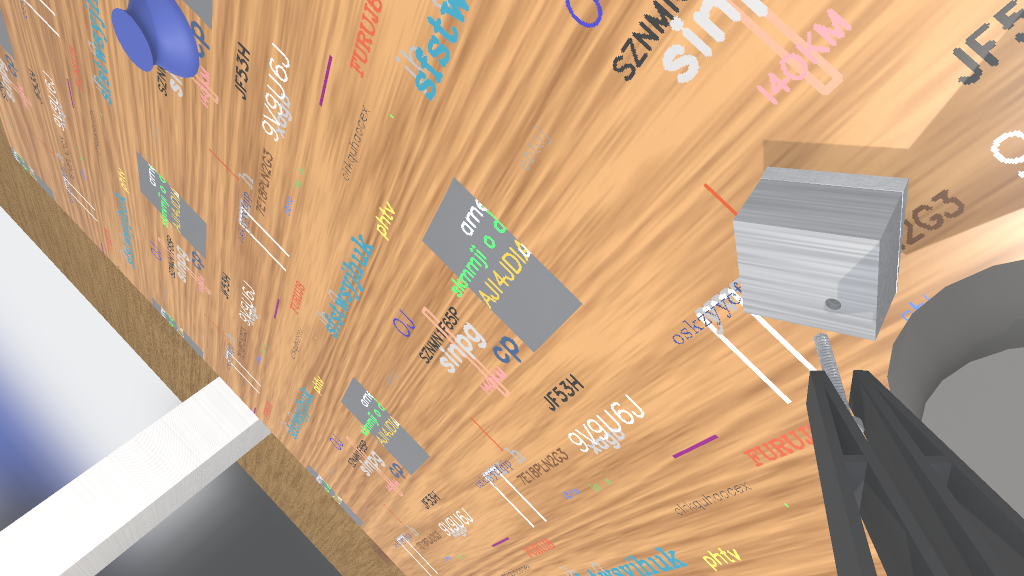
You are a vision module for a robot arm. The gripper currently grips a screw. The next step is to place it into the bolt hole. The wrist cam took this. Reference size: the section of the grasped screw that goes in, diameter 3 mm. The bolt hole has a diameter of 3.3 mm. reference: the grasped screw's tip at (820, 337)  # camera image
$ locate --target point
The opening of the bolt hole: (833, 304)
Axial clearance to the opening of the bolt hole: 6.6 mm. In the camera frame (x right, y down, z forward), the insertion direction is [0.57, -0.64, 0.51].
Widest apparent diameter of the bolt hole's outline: 17 px
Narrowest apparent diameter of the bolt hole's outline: 11 px
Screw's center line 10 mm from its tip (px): (831, 375)
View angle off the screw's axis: 53°
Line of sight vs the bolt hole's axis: 46°
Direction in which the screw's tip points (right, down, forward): [0.08, -0.73, 0.68]
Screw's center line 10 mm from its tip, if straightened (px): (804, 370)
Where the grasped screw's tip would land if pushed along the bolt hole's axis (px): (830, 316)
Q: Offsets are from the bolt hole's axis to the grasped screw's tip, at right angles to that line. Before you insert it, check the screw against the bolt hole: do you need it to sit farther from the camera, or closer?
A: Closer
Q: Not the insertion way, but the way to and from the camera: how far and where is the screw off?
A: 3.8 mm too far from the camera
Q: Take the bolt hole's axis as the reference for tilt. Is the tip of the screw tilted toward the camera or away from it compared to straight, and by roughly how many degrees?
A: Away from the camera, 3°
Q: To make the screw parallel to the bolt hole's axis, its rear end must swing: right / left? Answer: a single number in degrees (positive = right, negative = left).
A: -30
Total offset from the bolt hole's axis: 3.8 mm
